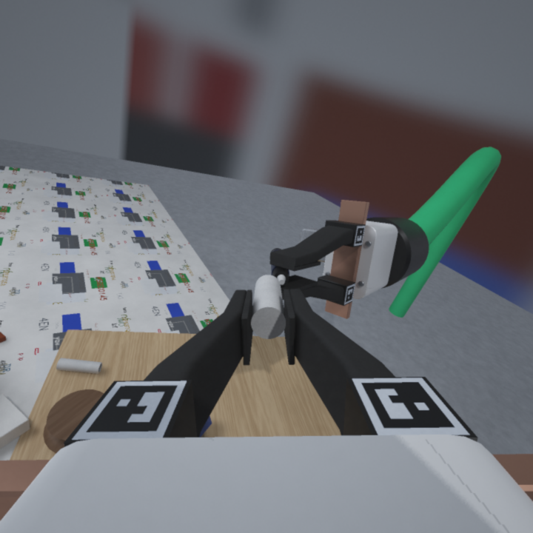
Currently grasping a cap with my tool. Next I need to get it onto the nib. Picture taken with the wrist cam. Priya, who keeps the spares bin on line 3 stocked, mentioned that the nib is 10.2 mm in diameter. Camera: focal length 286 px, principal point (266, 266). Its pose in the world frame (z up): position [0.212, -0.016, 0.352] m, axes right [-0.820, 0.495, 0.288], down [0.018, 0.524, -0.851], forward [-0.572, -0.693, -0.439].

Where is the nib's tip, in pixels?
(281, 282)

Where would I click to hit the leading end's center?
(267, 286)

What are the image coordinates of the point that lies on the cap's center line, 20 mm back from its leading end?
(268, 299)

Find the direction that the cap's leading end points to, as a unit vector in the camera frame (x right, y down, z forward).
[0.00, -0.25, 0.97]

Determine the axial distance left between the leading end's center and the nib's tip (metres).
0.001

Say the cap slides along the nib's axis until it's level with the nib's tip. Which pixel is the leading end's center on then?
(267, 286)

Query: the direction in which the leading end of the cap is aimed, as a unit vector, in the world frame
[-0.56, -0.80, -0.22]

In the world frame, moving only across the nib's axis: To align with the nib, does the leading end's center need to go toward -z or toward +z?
+z

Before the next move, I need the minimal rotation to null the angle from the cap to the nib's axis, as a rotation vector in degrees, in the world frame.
[0, 0, 0]

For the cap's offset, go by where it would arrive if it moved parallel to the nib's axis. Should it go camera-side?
Yes.

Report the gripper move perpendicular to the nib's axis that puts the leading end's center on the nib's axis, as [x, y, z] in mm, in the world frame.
[-6.4, 3.2, 4.6]
